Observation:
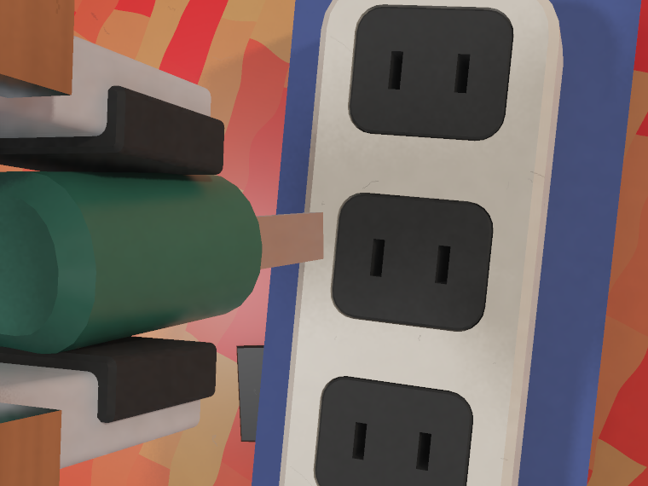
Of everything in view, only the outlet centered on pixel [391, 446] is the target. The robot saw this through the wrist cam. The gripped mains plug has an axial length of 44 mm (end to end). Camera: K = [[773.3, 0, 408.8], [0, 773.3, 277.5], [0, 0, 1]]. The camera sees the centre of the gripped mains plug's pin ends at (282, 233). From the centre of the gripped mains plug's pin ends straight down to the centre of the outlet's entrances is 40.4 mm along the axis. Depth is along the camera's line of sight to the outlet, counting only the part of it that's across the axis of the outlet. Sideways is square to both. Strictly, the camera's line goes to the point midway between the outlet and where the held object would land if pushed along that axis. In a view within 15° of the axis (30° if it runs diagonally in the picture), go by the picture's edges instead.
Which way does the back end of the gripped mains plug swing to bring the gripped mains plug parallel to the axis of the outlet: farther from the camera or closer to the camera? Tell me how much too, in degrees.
closer, 15°
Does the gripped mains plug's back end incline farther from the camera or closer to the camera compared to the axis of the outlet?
farther
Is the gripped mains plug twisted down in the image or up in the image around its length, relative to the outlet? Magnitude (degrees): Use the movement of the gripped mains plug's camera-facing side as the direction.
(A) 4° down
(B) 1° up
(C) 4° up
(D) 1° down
C
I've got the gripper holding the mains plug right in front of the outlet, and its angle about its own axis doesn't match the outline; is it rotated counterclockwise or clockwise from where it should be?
It's rotated 4° counterclockwise from where it should be.
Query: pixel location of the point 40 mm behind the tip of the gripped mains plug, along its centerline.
(27, 260)
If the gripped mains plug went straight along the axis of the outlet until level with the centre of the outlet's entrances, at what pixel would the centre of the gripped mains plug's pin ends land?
(364, 240)
